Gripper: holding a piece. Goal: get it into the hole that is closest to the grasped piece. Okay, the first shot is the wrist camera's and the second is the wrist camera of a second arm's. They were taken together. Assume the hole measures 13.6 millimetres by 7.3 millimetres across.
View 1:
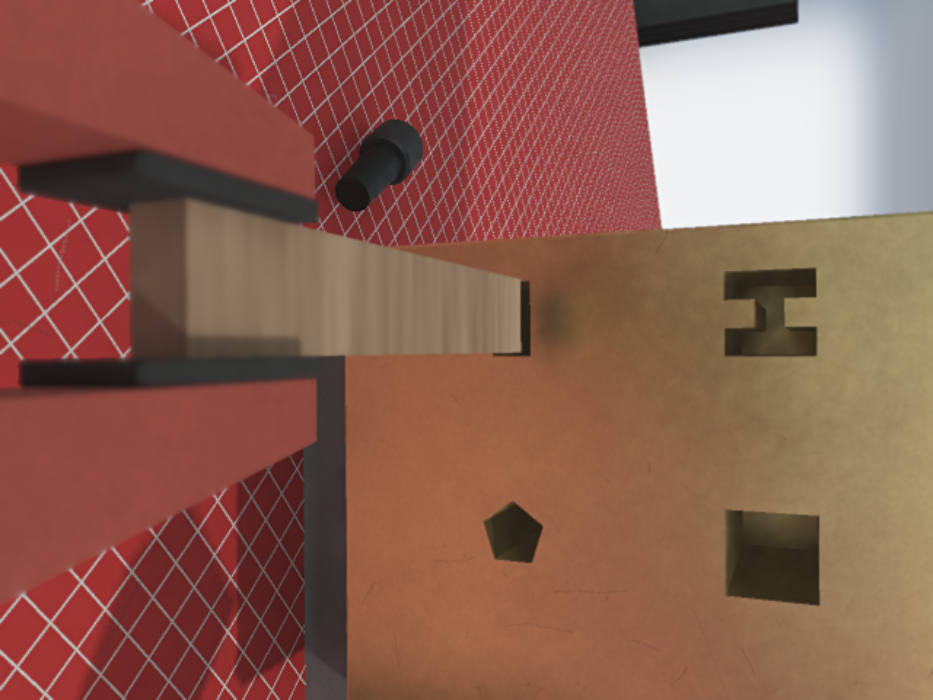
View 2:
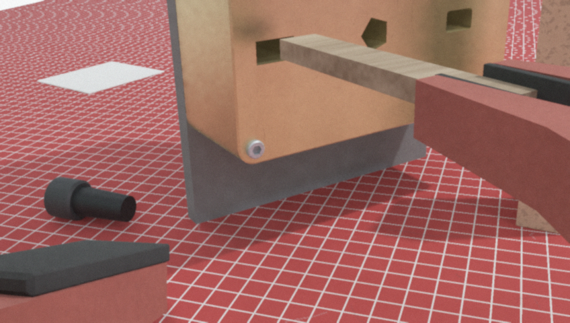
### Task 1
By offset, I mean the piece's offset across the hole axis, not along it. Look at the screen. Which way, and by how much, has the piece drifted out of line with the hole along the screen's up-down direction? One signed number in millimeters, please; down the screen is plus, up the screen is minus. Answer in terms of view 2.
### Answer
-3.2 mm

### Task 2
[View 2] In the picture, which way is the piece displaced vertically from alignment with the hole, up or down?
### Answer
Up

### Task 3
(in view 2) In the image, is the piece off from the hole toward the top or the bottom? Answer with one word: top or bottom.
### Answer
top

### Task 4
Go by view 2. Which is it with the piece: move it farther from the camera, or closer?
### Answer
Move it farther from the camera, 1.3 mm.

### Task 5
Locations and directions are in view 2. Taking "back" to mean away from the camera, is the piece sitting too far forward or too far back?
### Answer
too far forward
